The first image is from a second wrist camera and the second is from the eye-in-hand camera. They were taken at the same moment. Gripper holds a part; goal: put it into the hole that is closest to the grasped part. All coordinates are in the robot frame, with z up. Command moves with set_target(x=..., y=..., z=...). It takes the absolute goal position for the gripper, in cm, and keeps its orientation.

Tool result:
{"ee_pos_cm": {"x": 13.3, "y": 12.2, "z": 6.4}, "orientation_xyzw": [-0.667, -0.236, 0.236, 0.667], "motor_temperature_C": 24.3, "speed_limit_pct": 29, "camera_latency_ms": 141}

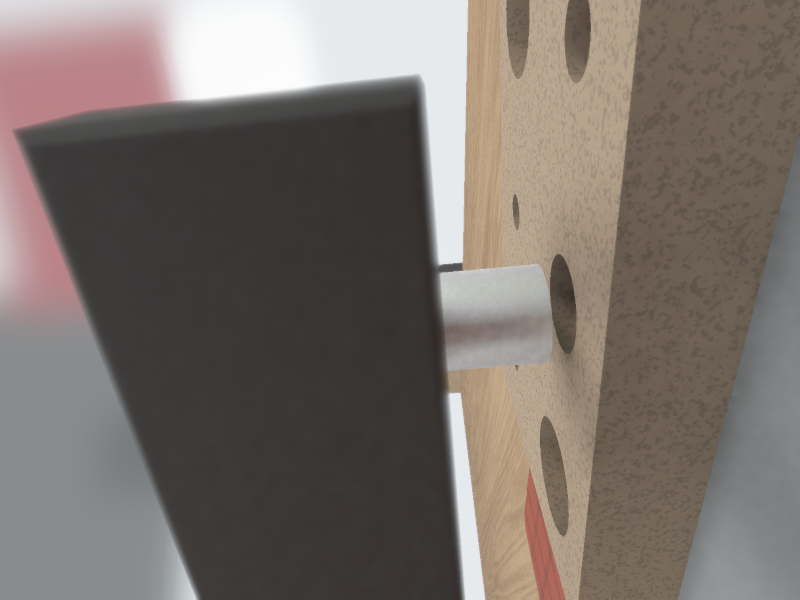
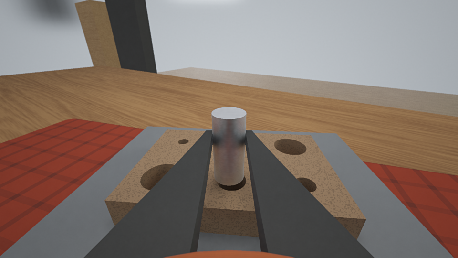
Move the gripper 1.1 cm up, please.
set_target(x=13.3, y=12.2, z=7.5)

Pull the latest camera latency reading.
141 ms
